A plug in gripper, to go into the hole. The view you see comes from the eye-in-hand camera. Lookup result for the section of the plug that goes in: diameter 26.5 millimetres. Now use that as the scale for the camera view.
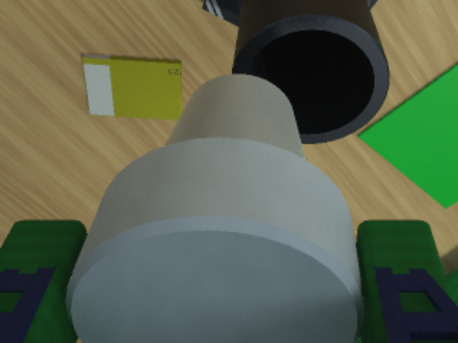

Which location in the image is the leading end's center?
x=239, y=118

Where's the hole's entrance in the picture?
x=310, y=85

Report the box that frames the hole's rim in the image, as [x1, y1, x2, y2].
[246, 30, 374, 134]

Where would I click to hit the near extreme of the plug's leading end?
x=238, y=74

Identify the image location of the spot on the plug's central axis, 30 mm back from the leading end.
x=223, y=260

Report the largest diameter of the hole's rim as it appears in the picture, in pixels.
128 px

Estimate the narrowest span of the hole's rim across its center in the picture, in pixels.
104 px

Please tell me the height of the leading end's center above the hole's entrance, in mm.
10.0 mm

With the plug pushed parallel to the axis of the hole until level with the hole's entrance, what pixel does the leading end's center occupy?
x=243, y=87

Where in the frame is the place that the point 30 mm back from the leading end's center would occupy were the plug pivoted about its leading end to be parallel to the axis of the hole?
x=223, y=260

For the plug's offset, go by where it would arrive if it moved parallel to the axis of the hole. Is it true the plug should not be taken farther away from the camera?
Yes

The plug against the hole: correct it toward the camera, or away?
toward the camera

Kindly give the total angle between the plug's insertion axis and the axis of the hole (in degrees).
0 deg
